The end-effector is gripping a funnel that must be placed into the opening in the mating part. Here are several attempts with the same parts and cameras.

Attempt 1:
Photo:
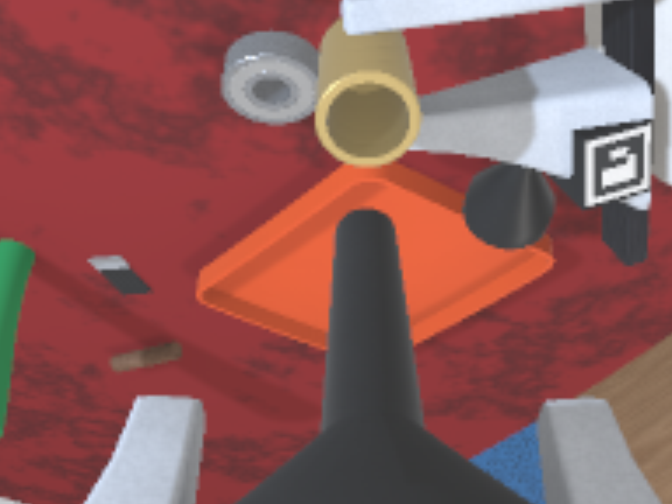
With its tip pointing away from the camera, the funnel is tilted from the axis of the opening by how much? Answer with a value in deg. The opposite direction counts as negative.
0

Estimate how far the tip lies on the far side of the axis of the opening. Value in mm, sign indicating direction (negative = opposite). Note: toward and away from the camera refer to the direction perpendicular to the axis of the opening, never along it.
+4.9

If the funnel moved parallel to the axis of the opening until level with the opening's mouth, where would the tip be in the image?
(361, 147)

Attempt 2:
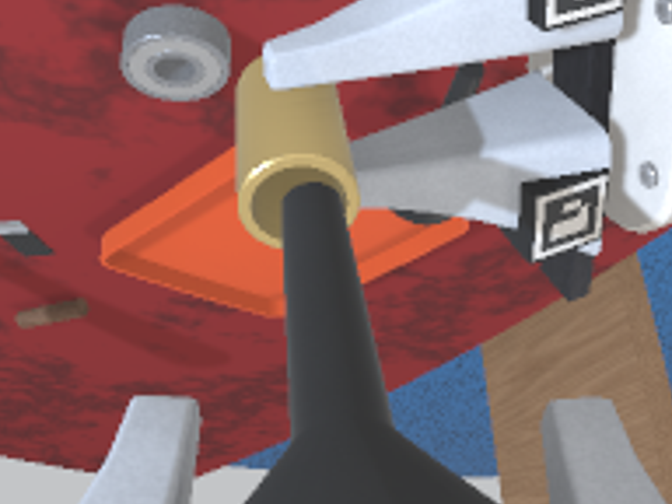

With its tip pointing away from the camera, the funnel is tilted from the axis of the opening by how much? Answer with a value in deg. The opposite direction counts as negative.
0

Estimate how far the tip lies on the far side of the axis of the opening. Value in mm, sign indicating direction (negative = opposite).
-3.5

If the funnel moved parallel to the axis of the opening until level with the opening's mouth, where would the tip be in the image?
(308, 185)

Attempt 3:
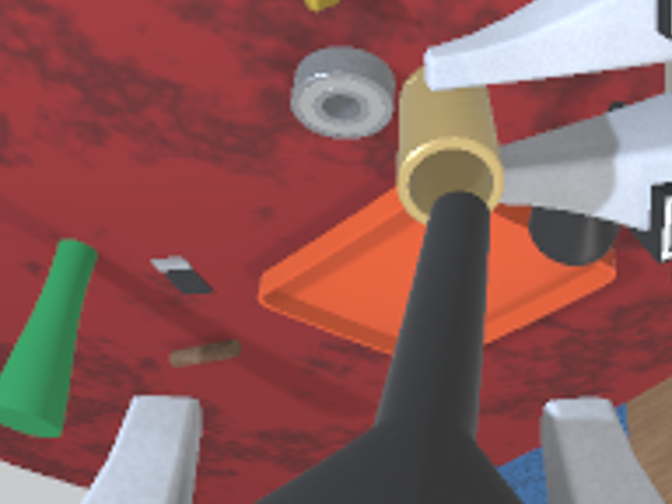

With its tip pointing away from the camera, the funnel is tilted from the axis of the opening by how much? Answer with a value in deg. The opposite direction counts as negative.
-2

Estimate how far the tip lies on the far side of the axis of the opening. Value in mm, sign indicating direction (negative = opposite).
-8.1

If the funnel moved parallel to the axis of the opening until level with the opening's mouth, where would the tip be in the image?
(453, 143)

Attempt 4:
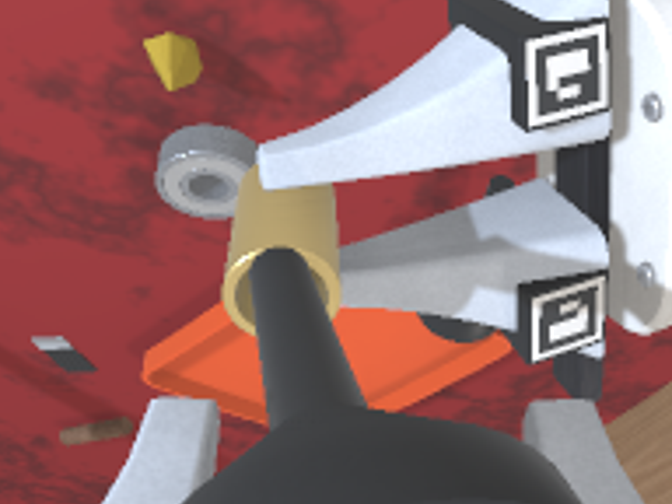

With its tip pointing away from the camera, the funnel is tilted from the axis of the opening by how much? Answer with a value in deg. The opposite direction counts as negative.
+7

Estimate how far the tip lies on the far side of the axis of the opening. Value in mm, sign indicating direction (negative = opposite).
-7.3

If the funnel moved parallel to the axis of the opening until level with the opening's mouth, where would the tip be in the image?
(279, 258)
